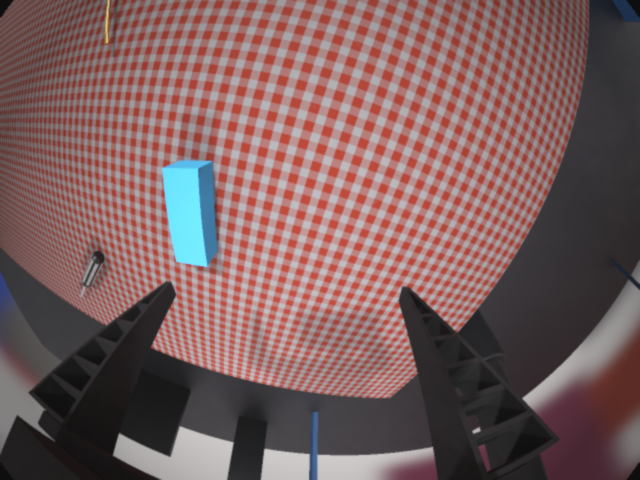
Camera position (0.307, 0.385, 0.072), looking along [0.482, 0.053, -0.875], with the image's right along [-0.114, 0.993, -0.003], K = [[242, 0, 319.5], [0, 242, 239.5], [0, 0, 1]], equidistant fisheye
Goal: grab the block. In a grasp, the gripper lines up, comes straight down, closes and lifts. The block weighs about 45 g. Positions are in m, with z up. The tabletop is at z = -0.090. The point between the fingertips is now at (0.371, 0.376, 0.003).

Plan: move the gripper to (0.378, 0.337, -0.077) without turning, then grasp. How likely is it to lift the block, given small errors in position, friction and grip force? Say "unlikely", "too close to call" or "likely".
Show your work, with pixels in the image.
Open fingertips: (183, 219) and (309, 217)
Their height above the table: 0.013 m
Way in: a finger hits the block at (175, 230).
Answer: unlikely

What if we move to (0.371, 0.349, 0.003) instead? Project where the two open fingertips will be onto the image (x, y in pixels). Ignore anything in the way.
(130, 278) and (334, 289)

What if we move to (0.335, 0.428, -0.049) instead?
(306, 180) and (469, 189)

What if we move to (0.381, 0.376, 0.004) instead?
(178, 306) and (393, 314)

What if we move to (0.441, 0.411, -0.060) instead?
(273, 310) and (393, 309)

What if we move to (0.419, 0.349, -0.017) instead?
(171, 318) and (319, 330)

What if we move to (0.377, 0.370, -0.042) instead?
(202, 246) and (365, 247)

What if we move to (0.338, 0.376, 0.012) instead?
(143, 230) and (439, 230)
